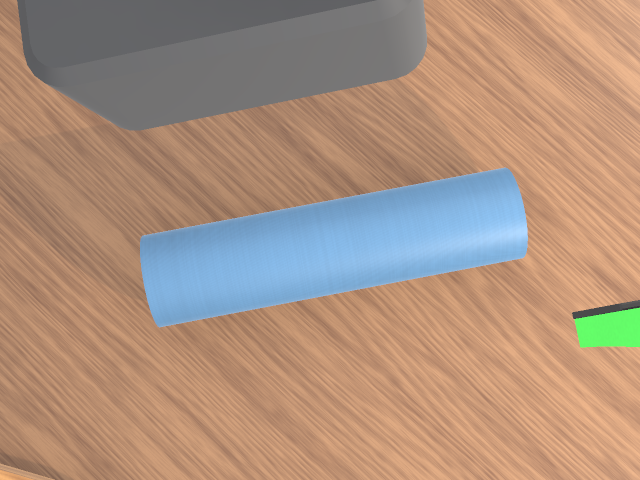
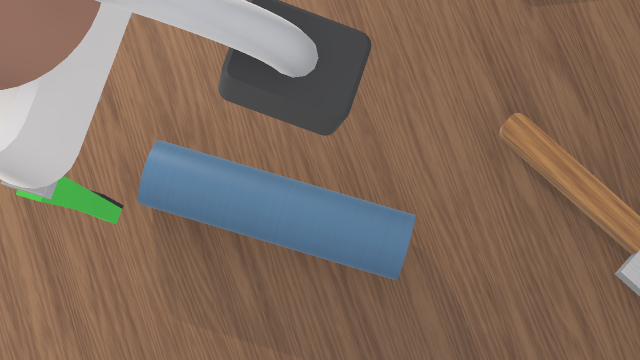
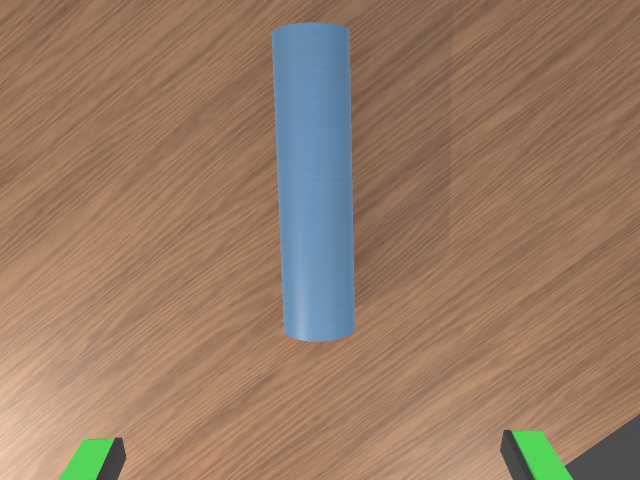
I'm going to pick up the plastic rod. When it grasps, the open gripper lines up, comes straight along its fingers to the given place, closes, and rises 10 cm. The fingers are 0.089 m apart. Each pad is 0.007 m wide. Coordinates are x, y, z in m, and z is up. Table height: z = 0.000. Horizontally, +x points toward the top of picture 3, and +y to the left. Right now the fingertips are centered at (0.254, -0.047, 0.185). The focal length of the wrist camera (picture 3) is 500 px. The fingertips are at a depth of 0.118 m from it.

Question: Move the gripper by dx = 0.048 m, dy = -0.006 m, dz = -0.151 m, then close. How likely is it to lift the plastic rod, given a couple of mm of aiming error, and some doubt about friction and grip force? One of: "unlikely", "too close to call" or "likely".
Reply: too close to call

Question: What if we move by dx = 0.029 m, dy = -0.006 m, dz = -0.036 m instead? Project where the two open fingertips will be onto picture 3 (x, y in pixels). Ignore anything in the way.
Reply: (182, 286) and (479, 281)

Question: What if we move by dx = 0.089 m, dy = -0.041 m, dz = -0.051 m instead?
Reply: (299, 86) and (584, 83)

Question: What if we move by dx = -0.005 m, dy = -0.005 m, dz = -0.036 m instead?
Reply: (185, 394) and (473, 388)

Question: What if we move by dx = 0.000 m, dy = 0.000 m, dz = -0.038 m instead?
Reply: (170, 376) and (455, 371)

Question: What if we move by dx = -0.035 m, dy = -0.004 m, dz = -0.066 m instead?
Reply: (206, 433) and (440, 429)
